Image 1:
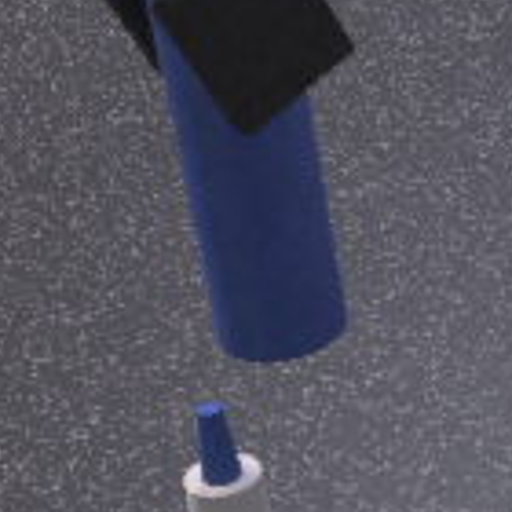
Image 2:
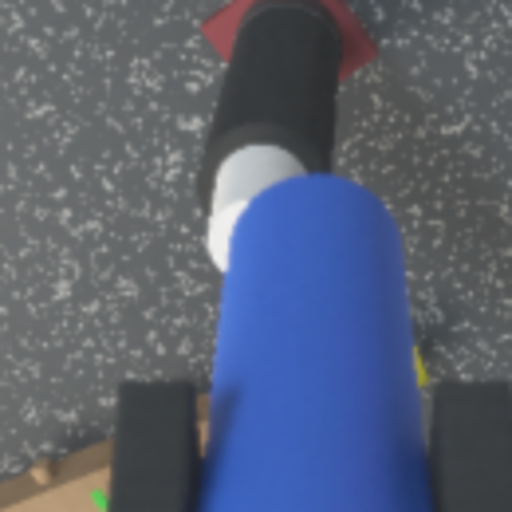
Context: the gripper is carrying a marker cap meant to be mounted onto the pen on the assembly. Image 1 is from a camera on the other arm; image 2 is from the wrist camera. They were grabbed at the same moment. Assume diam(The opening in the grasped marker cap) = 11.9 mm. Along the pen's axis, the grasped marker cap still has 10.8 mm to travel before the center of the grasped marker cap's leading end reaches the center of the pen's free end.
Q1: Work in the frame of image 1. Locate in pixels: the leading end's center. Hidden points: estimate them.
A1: (282, 328)

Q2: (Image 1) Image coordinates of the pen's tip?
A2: (208, 408)

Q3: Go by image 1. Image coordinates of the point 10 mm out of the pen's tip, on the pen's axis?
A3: (194, 336)

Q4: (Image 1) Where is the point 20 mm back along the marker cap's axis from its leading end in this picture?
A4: (253, 178)

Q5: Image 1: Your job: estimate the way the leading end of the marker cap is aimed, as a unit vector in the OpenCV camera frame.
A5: [0.18, 0.91, 0.37]

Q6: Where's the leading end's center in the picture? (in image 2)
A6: (315, 253)

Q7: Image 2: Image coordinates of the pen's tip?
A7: (246, 282)

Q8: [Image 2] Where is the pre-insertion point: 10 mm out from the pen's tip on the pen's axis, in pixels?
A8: (238, 330)

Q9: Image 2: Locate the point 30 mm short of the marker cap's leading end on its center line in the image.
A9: (315, 440)

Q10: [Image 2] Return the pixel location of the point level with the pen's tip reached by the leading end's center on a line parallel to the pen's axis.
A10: (319, 204)

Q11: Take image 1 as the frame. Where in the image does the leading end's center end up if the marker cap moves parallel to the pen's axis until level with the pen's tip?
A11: (297, 407)

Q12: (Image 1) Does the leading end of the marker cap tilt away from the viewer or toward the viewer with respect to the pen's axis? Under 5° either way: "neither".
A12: neither

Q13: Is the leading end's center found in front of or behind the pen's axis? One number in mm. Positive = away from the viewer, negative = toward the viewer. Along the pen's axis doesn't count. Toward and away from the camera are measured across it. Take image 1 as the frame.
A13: -4.0
